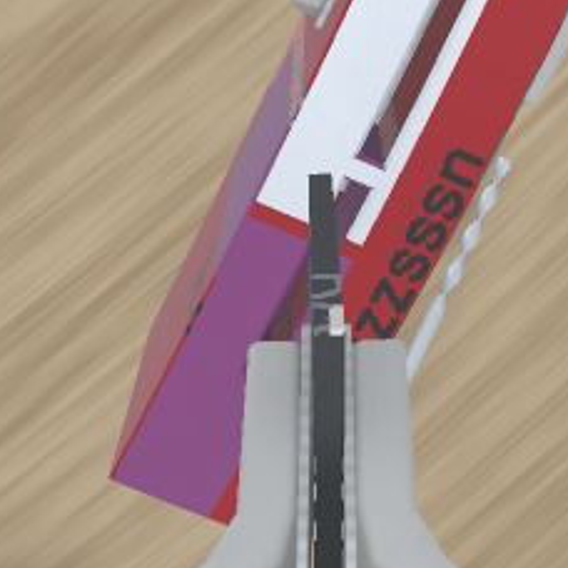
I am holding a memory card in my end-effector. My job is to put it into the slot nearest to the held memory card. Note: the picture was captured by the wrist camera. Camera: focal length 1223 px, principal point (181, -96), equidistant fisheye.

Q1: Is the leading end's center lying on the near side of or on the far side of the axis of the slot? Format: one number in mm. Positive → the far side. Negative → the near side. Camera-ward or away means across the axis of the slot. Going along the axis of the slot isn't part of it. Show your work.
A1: Leading end at (321, 293), slot at (305, 286)
Gap along the axis ≈ 12.2 mm
Pushed straight in, it lands at (321, 240)
Its miss has a component of 45.9 px to the near side
Scale that way ≈ 8.69 px/mm
Offset = 45.9 / 8.69 = 5.3 mm
Final answer: -5.3
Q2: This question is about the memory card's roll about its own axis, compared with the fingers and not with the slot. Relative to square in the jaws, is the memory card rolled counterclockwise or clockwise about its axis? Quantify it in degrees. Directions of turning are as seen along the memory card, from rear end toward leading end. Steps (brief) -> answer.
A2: Across its leading end, its midline runs from (310, 293) to (332, 293)
Square in the fingers, that would run from (310, 293) to (332, 293)
So it's rolled about 0°
Final answer: 0°
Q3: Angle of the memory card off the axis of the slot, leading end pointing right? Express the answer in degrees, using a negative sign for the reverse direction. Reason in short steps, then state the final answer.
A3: Leading end at (321, 293)
30 mm back along its center line: (328, 467)
If it were straight, that would be at (320, 480)
The difference has a component of 7.5 px right
At about 14.21 px/mm, that's 7.5 / 14.21 = 0.5 mm
Its rear end leans asin(0.5 / 30) = 1° that way, so its leading end points left
Final answer: -1
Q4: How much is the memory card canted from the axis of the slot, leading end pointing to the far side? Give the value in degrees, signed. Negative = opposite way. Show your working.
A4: If it were straight, the memory card would be seen about 27° from end-on
It's seen about 25° from end-on
Its rear end leans 27 - 25 = 2° to the near side, so its leading end points to the far side
Final answer: 2
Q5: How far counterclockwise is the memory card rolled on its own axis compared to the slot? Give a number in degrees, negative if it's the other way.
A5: 26
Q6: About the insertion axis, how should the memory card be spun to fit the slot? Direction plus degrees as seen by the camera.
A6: CW 26°
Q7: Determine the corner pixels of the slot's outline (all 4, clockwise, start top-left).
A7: (345, 180), (371, 191), (268, 382), (244, 372)
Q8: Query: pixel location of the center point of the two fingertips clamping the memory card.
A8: (327, 399)
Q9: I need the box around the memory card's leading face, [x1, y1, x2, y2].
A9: [308, 172, 333, 404]
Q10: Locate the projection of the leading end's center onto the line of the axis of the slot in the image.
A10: (304, 342)
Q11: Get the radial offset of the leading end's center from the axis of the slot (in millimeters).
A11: 5.5
